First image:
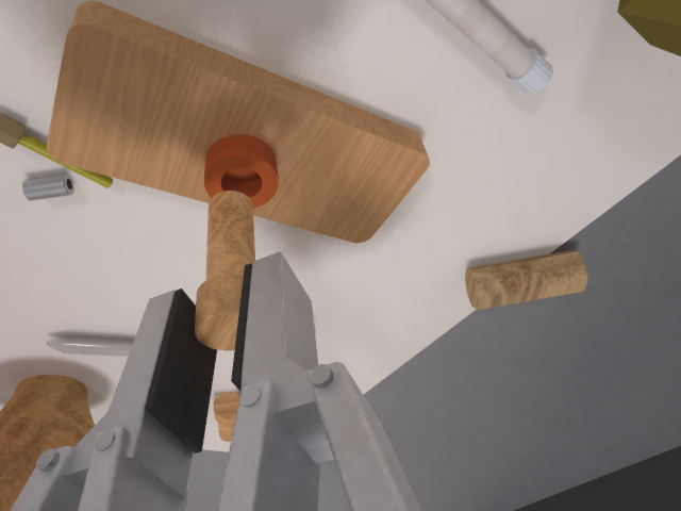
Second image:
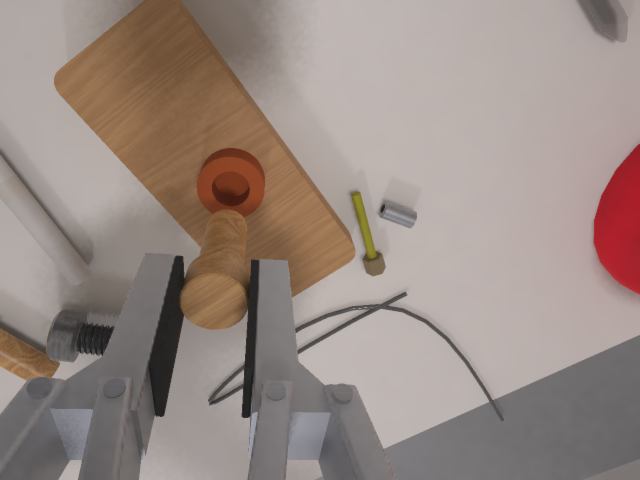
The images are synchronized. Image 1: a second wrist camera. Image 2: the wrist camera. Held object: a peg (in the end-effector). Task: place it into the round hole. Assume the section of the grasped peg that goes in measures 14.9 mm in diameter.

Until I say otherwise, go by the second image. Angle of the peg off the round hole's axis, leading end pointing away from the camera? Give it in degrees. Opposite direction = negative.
0
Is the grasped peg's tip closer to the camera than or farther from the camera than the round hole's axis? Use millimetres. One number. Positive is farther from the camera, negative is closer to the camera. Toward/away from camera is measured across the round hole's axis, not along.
8
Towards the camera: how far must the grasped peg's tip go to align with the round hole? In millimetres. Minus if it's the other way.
8
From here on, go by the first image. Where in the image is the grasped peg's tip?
(230, 207)
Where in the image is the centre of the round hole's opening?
(241, 183)
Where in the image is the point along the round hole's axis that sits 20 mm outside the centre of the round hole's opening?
(242, 222)
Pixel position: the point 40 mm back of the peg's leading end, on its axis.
(231, 304)
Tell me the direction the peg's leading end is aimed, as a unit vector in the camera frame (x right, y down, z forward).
[-0.14, -0.75, 0.64]
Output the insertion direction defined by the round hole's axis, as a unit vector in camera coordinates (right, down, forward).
[-0.14, -0.75, 0.64]
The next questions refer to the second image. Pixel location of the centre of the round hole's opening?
(230, 189)
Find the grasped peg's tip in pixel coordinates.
(227, 227)
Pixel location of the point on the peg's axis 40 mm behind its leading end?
(217, 285)
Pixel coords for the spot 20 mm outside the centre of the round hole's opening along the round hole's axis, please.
(227, 209)
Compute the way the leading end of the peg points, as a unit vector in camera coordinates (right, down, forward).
[-0.09, -0.46, 0.89]
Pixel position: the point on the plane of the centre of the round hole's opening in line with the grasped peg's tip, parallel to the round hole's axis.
(230, 206)
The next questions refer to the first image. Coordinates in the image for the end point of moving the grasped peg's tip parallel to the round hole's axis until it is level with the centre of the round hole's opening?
(230, 169)
